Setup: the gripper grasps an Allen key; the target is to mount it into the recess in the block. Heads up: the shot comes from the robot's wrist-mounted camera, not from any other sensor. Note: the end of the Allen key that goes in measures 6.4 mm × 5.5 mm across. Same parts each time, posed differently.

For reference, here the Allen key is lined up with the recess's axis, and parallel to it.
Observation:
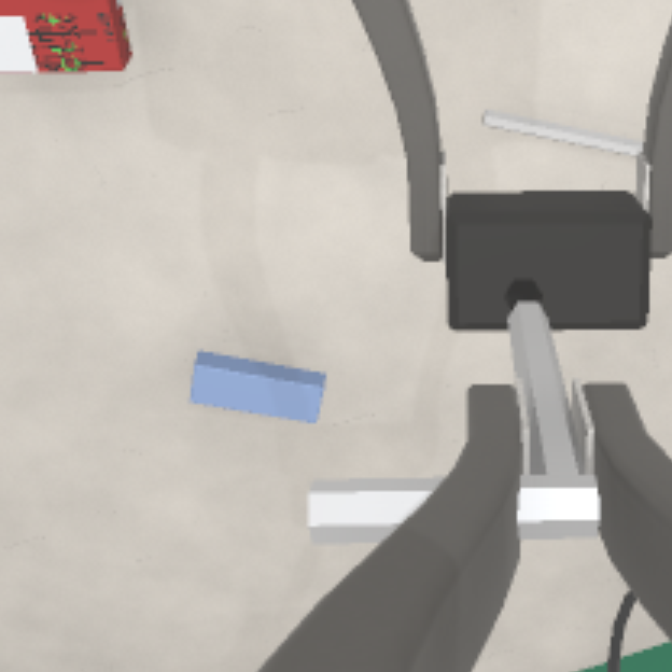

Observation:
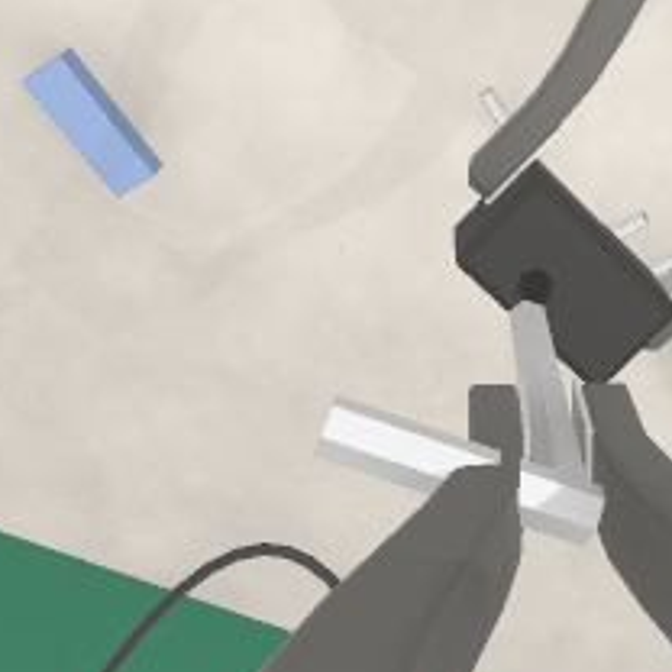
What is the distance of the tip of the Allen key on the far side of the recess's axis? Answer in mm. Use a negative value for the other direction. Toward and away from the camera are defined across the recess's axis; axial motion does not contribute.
1

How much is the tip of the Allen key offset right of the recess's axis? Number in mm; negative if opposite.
-3

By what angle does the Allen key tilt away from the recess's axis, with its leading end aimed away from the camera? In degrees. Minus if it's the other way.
2
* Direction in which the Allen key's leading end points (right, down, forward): [-0.06, -0.33, 0.94]

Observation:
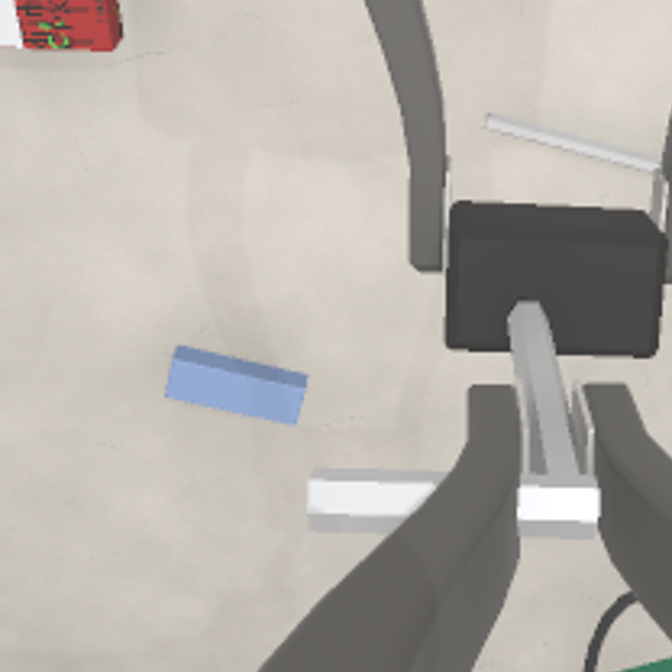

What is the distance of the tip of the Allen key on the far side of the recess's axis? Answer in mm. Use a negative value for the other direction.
0

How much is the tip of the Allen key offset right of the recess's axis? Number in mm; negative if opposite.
0

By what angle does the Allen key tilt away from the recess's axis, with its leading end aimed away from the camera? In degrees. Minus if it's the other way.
0
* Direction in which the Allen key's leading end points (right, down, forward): [-0.06, -0.33, 0.94]
